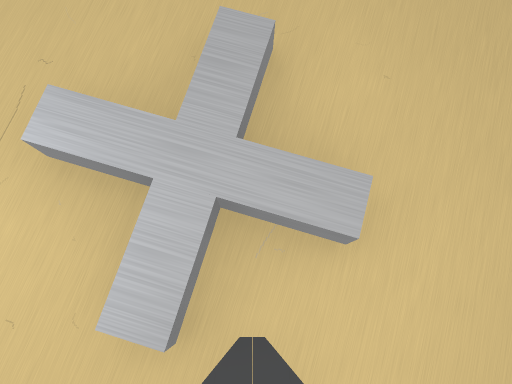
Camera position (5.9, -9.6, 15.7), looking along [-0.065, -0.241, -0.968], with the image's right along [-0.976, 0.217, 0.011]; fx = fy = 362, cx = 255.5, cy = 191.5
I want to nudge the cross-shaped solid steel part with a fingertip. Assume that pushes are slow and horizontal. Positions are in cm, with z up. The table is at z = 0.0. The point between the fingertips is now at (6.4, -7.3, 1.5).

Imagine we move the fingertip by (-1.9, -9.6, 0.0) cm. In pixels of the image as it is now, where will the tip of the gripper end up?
(247, 106)

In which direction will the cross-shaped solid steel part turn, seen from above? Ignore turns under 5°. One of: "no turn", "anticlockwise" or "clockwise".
anticlockwise
